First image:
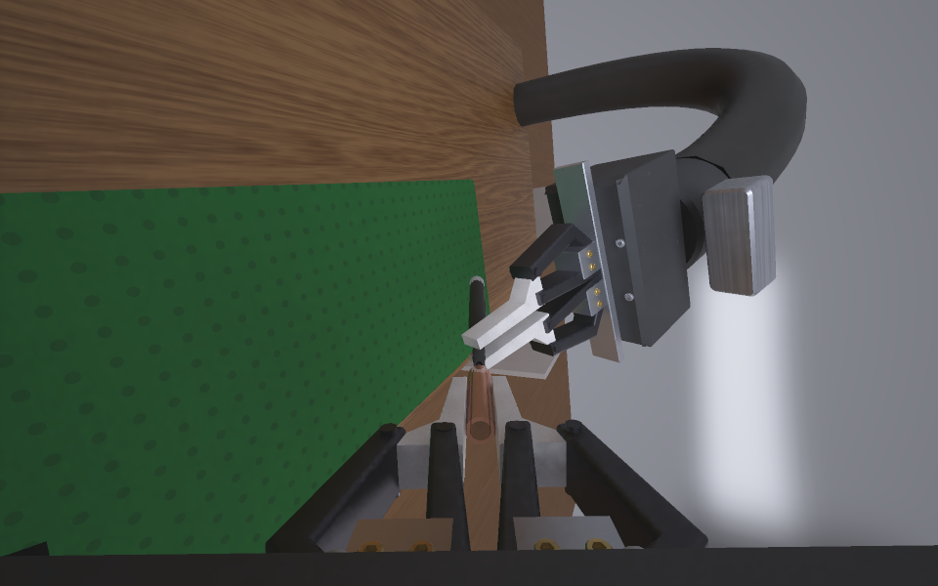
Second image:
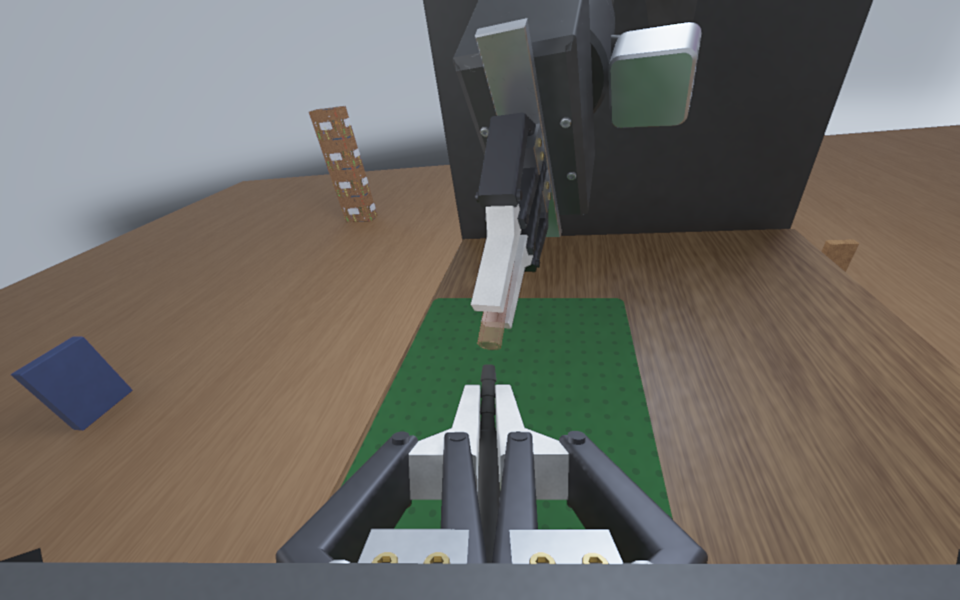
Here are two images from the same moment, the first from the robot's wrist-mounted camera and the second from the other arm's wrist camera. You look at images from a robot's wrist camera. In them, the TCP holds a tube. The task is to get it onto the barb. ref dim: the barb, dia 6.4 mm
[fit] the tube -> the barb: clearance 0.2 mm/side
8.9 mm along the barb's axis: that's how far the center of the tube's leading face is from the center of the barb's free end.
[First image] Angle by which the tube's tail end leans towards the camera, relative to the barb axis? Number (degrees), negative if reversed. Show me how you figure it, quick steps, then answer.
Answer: If it were straight, the tube would be seen about 32° from end-on
It's seen about 24° from end-on
Its tail end leans 32 - 24 = 8° nearer to the camera, so its leading end points further from the camera
Answer: 8
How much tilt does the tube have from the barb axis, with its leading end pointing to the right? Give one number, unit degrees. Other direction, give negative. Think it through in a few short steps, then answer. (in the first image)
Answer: Leading end at [479, 375]
30 mm back along its center line: [480, 410]
If it were straight, that would be at [480, 421]
The difference has a component of 0.3 px to the left
At about 2.85 px/mm, that's 0.3 / 2.85 = 0.1 mm
Its tail end leans asin(0.1 / 30) = 0° that way
Answer: 0
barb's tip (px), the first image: [479, 364]
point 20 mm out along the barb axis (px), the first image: [479, 390]
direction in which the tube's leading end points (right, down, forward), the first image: [0.02, -0.19, 0.98]
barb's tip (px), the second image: [488, 366]
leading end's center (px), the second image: [489, 345]
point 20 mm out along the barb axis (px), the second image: [489, 321]
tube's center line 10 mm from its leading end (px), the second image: [492, 323]
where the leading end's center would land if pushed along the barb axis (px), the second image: [488, 366]
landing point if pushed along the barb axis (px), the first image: [479, 364]
